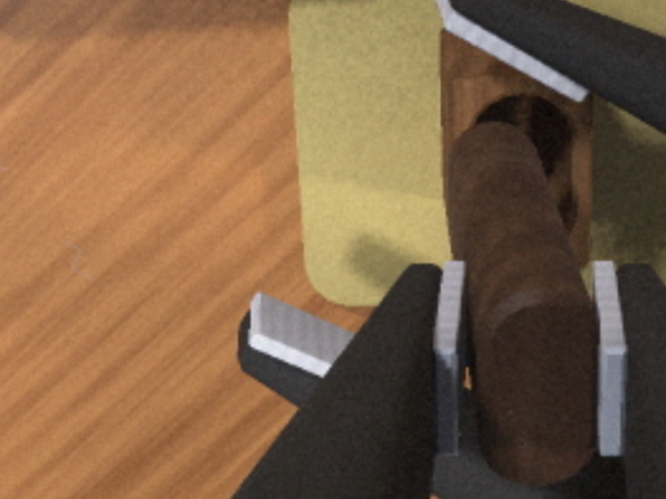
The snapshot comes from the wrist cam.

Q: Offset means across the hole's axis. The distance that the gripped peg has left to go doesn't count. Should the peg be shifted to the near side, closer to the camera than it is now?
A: No

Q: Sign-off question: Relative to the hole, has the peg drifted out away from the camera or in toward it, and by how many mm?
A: In toward the camera, 2.3 mm

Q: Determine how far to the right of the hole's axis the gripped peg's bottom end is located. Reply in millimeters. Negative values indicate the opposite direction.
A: -4.9

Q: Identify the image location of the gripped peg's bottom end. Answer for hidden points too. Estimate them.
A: (492, 195)

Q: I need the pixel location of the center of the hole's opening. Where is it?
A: (521, 178)

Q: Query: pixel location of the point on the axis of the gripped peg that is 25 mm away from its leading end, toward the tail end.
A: (509, 265)

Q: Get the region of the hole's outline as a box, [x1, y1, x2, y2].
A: [469, 96, 573, 256]

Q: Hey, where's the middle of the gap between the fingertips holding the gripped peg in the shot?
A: (529, 308)

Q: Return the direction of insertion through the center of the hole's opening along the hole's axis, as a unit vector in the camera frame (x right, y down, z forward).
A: [-0.11, -0.35, 0.93]

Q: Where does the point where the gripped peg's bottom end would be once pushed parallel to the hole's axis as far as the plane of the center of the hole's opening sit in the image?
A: (487, 172)

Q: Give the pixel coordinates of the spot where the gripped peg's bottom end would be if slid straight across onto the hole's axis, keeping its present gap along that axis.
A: (529, 201)
